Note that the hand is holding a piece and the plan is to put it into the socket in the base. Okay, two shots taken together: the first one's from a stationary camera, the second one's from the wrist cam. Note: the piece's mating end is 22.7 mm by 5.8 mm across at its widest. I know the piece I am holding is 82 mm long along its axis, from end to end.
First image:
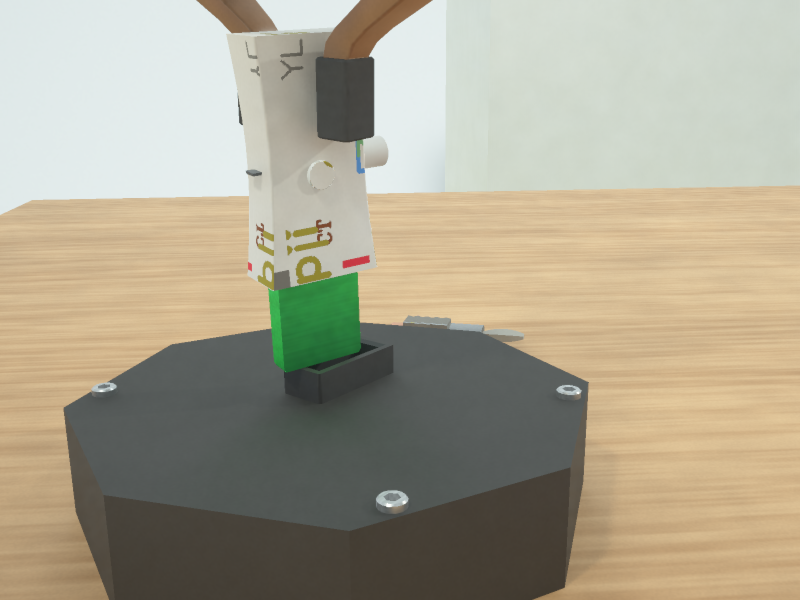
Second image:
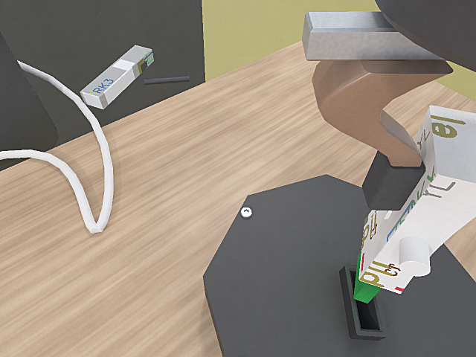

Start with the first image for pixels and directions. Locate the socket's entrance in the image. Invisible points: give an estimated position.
(340, 353)

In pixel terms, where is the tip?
(318, 358)

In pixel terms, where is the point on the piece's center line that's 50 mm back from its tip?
(306, 170)

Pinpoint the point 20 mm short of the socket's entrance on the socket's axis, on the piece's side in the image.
(338, 281)

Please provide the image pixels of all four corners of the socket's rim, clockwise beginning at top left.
(296, 362), (359, 339), (381, 344), (319, 369)

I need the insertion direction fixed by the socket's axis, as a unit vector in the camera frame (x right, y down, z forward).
[0.01, 0.96, 0.27]

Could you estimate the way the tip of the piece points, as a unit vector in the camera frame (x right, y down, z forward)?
[0.02, 0.94, 0.35]

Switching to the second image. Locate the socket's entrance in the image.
(365, 298)

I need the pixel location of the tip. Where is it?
(361, 278)

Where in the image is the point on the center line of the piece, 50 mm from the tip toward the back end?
(409, 215)

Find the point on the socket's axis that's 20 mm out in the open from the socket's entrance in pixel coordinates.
(385, 283)

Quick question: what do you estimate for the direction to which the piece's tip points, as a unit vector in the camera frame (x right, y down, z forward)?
[-0.01, 0.67, 0.74]

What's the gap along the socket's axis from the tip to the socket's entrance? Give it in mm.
1 mm

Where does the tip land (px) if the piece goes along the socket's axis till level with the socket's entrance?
(361, 279)

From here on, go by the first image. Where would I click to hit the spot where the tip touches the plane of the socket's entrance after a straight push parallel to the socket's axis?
(318, 361)

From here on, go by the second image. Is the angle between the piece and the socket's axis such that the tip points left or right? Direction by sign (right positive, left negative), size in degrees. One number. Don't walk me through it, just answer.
2

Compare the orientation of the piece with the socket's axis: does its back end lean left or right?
Left

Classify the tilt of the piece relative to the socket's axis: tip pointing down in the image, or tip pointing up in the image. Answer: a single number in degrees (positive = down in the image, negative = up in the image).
5

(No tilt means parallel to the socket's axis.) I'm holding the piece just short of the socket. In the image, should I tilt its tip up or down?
Up

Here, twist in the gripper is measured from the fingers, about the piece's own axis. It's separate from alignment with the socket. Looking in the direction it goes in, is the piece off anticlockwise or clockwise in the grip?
clockwise

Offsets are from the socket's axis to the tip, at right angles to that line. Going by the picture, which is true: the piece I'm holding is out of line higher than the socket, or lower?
higher

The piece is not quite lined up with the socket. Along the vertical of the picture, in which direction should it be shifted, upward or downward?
Downward

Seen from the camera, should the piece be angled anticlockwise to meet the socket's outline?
Yes

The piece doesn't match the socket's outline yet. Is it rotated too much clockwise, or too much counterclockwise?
It's rotated too much clockwise.

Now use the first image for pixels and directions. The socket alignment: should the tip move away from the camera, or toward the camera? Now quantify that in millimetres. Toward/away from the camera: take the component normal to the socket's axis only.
Away, 6 mm

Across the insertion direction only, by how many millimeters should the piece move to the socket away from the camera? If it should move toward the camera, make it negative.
+6 mm

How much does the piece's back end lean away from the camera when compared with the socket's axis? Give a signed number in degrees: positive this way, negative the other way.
-5
